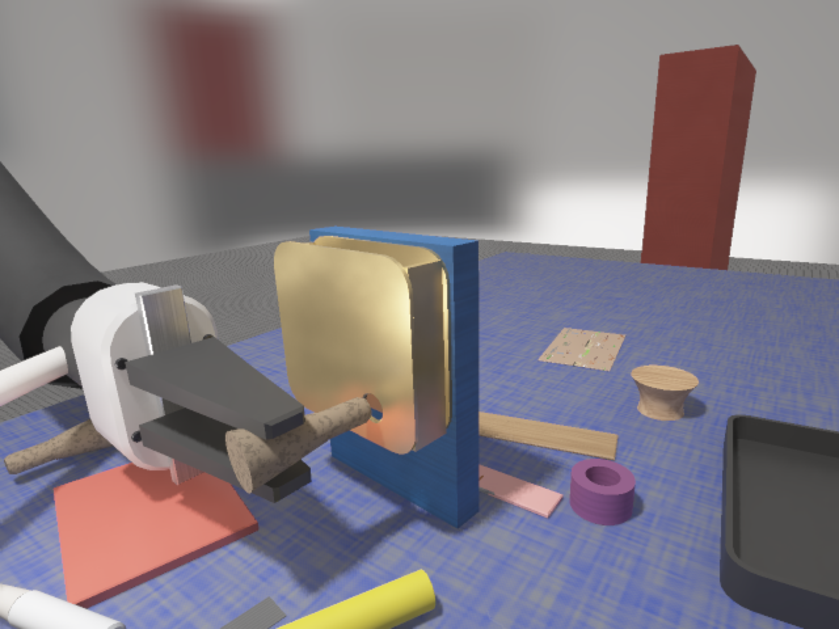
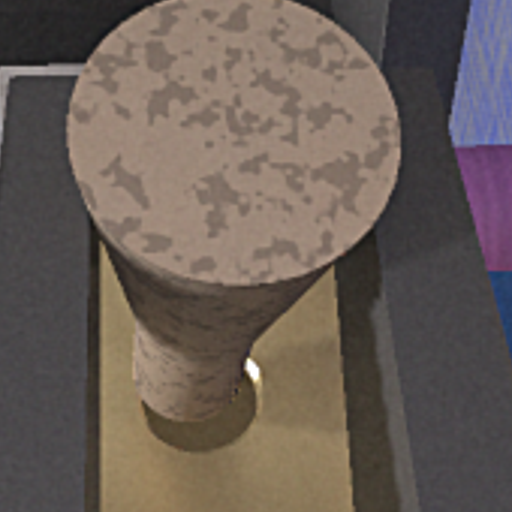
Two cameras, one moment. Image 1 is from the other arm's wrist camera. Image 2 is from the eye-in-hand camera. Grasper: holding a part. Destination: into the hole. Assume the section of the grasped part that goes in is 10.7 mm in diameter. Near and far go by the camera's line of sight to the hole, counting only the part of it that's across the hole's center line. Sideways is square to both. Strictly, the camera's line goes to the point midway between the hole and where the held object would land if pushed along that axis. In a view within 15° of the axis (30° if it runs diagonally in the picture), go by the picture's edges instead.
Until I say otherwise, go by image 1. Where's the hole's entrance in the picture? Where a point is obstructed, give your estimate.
(372,408)
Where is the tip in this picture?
(365,408)
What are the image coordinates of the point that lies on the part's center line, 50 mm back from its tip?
(241,461)
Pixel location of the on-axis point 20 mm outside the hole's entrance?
(331,427)
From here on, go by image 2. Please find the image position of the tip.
(185,376)
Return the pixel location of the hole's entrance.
(199,394)
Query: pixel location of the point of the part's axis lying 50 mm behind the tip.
(232,136)
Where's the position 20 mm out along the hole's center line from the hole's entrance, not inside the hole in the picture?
(205,296)
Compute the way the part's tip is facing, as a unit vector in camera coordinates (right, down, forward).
[-0.02, 0.40, 0.91]
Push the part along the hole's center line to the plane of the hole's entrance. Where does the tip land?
(185,391)
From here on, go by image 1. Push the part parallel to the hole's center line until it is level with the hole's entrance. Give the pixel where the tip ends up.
(372,404)
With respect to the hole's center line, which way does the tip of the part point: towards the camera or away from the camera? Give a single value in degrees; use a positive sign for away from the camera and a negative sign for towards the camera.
-7.7
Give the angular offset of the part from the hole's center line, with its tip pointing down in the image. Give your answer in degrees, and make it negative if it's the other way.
2.1
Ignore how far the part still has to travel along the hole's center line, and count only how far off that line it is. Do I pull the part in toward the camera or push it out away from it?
Push it out away from the camera, 1 mm.
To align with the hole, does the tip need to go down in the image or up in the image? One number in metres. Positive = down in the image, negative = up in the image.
0.001
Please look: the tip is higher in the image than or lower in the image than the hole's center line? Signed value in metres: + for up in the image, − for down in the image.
0.001
